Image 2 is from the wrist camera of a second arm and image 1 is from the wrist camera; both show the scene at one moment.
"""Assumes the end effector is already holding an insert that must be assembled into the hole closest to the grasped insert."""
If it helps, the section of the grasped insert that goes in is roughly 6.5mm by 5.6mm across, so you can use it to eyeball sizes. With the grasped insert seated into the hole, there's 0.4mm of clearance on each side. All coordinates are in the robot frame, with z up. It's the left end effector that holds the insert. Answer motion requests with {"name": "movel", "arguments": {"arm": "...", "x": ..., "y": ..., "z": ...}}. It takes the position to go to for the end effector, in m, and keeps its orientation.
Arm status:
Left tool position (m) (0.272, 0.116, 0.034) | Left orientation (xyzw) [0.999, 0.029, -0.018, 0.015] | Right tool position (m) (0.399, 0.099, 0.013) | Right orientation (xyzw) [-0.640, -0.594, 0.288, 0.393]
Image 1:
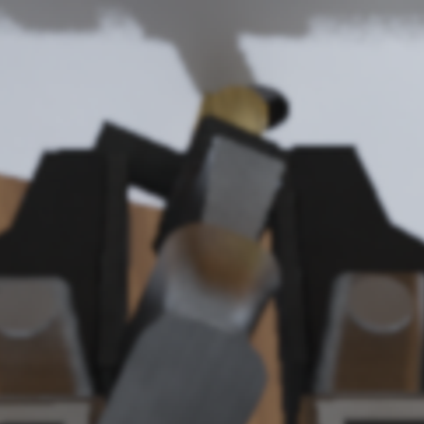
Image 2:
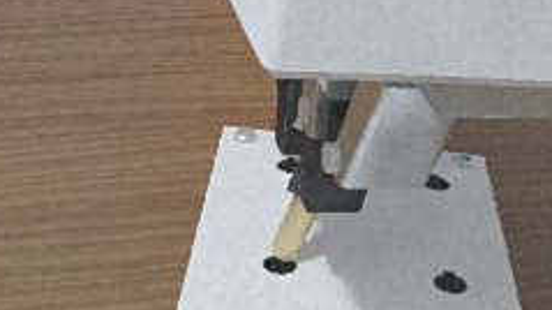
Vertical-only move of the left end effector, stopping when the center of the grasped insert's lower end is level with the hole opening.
{"name": "movel", "arguments": {"arm": "left", "x": 0.272, "y": 0.116, "z": 0.033}}

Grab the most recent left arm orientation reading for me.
[0.999, 0.029, -0.018, 0.015]
